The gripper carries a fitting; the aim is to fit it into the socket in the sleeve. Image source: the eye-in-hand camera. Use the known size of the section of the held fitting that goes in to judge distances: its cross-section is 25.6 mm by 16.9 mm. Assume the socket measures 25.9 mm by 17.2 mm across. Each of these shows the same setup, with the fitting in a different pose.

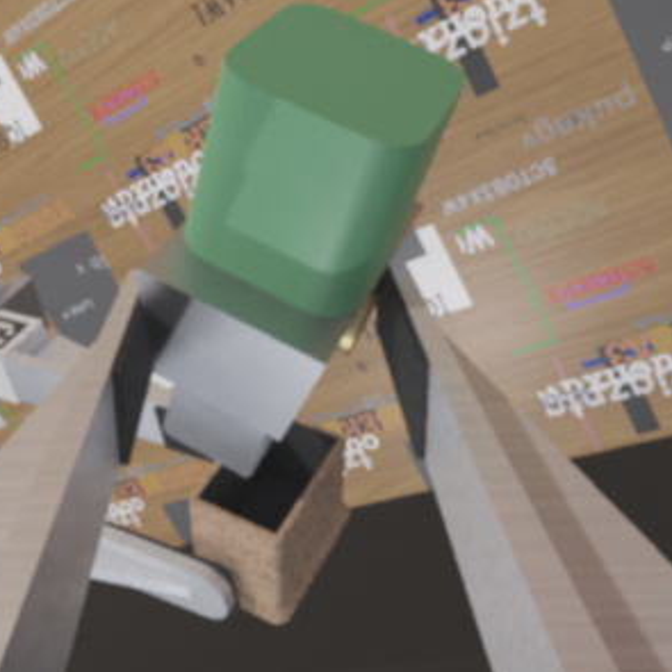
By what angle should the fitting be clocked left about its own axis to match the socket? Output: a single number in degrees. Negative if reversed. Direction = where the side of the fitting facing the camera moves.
+4
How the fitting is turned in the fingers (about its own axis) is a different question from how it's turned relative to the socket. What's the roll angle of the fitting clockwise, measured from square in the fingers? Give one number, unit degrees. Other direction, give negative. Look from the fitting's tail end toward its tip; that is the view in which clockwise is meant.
+26
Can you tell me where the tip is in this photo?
(236, 413)
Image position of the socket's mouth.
(269, 467)
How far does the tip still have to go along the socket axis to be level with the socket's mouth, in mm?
16.4 mm

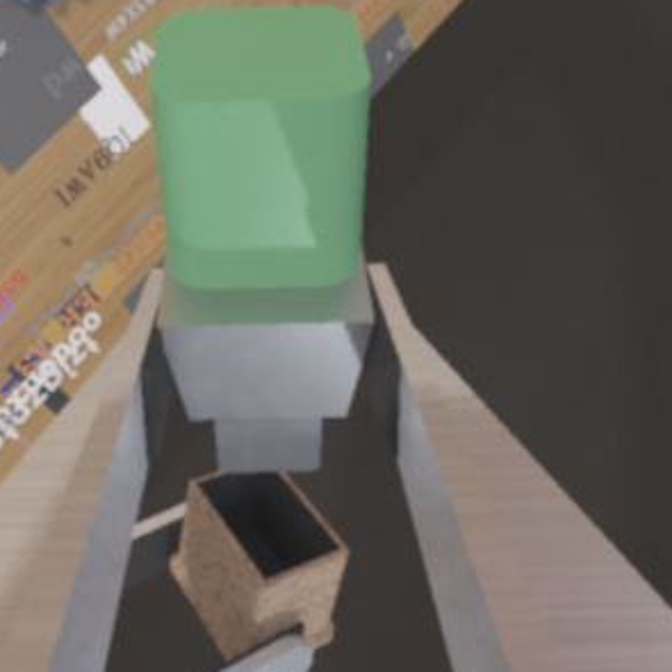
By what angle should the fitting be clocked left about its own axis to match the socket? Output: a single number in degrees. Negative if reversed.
-31
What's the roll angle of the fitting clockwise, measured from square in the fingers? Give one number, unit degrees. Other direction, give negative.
0
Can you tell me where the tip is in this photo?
(268, 421)
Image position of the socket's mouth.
(266, 515)
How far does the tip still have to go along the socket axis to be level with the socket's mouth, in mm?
22.7 mm

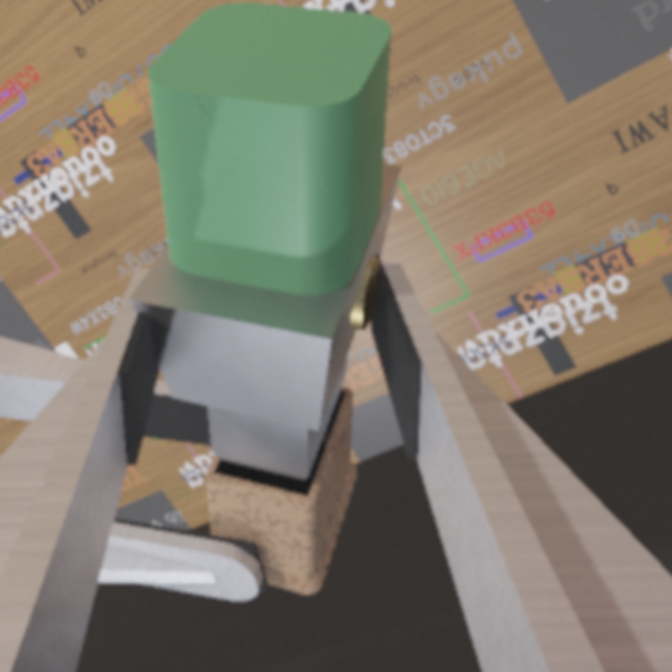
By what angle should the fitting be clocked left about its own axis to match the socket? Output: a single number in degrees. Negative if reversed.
0
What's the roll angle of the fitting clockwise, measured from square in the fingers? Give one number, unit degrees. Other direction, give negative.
+19
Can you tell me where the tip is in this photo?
(282, 421)
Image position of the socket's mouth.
(282, 430)
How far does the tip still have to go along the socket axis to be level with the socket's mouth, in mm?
2.3 mm

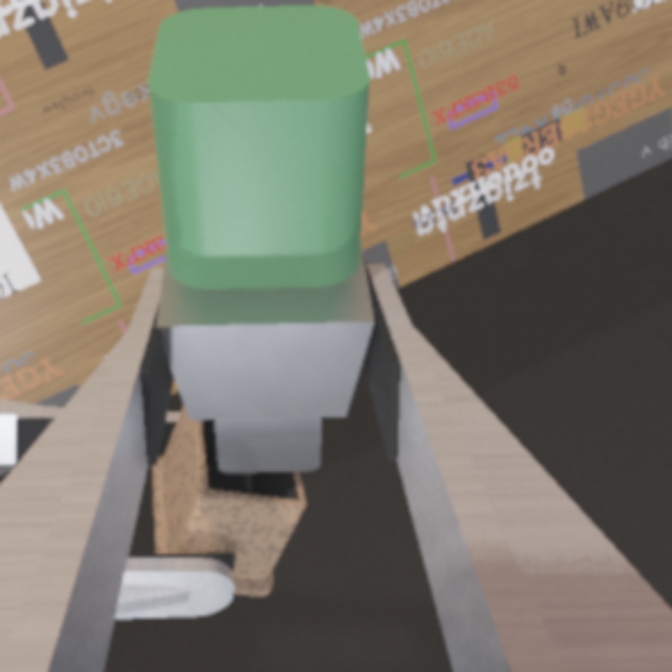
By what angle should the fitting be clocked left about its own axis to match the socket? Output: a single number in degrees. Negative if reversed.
-7
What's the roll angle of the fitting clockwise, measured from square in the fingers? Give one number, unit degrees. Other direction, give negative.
0
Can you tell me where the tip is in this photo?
(268, 421)
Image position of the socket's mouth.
(246, 441)
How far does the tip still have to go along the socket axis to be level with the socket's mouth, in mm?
9.3 mm

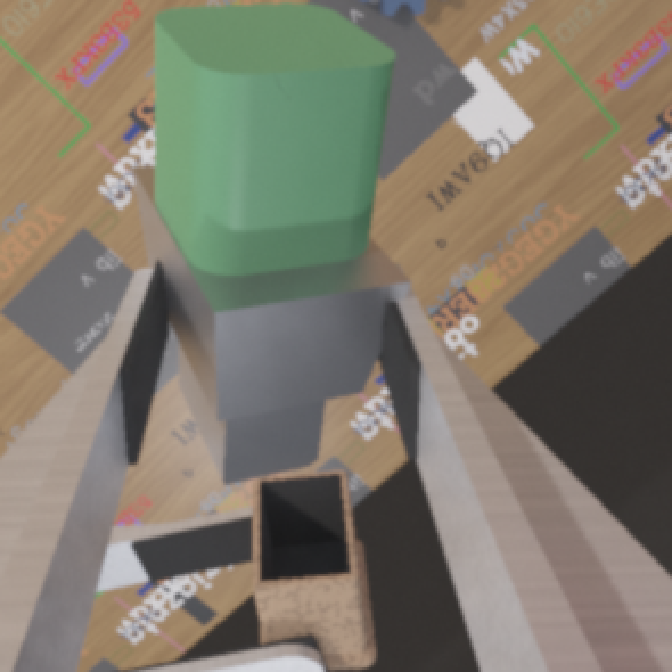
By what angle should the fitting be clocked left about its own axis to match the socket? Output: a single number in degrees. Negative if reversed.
+21
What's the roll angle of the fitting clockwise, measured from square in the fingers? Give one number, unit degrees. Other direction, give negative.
-20
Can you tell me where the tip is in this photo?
(244, 431)
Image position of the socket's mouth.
(302, 524)
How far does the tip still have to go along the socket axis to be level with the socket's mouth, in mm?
29.7 mm

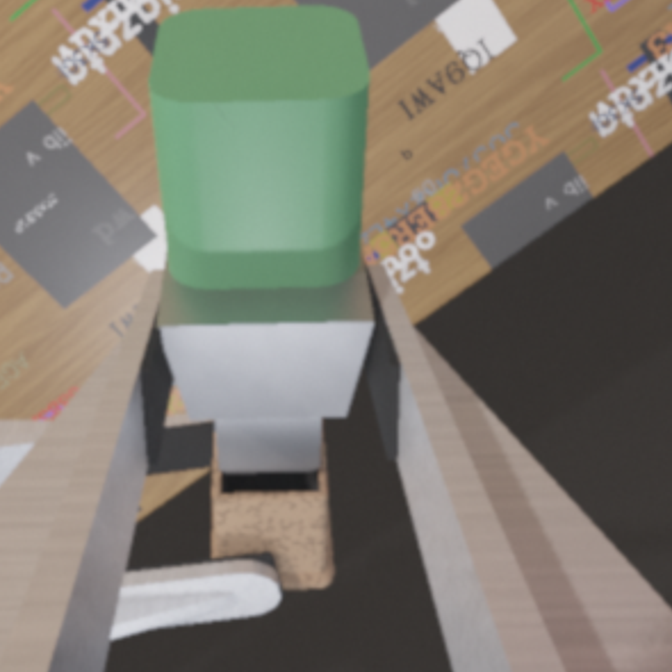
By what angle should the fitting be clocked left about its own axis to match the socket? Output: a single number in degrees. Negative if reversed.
0
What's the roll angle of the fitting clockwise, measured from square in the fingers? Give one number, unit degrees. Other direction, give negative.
0
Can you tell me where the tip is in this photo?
(268, 421)
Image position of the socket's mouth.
(268, 435)
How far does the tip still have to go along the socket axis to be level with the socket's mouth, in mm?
3.8 mm

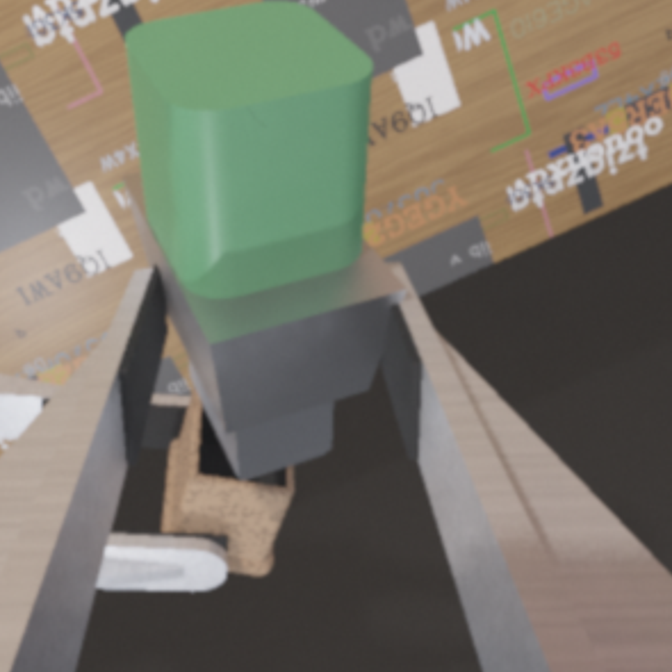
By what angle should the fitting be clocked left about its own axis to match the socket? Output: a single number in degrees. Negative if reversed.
+21
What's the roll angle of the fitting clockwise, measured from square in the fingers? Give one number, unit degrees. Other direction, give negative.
-21
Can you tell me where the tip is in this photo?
(258, 421)
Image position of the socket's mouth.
(243, 428)
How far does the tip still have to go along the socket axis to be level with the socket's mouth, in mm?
12.8 mm

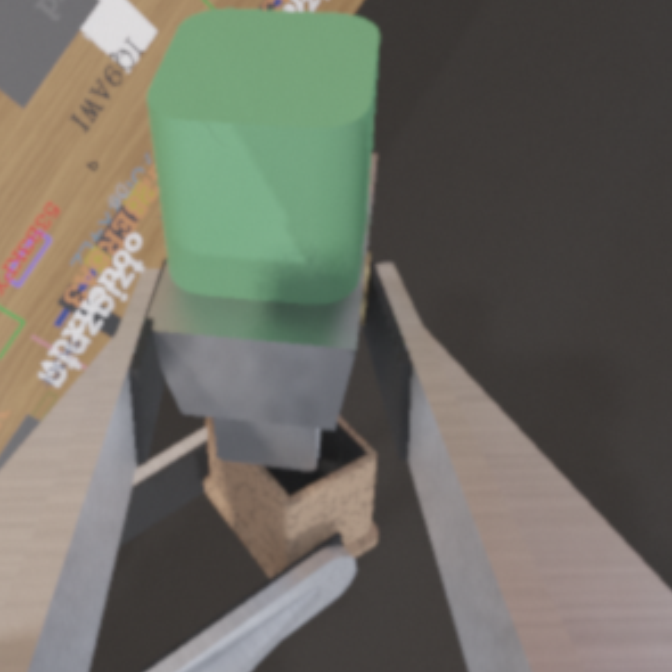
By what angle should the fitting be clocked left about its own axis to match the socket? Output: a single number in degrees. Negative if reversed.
-42
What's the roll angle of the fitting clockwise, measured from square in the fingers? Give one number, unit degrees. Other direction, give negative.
+10
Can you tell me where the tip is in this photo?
(276, 414)
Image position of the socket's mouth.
(287, 428)
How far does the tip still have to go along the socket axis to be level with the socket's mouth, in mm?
3.3 mm
